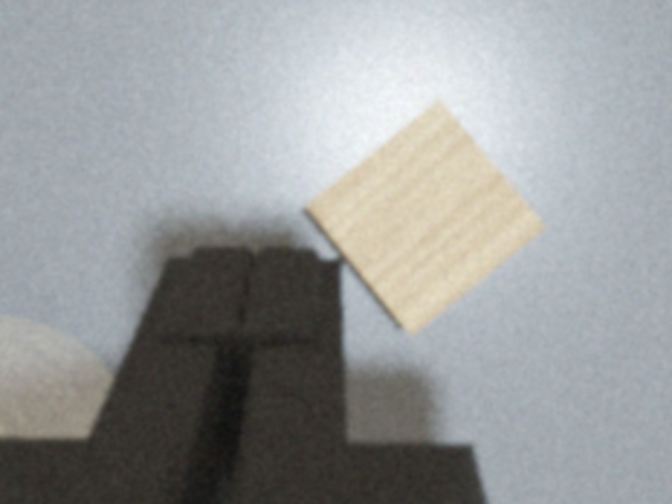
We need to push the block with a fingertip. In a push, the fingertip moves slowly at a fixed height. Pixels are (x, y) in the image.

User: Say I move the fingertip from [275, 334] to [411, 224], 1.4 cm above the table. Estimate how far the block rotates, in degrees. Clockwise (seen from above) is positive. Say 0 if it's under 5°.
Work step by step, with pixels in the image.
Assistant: In the image, it goes mostly right.
The center of mass is at [421, 215].
The push's line passes through the center of mass.
Pushing right, through the center of mass, slides it with almost no turn.
Answer: 0
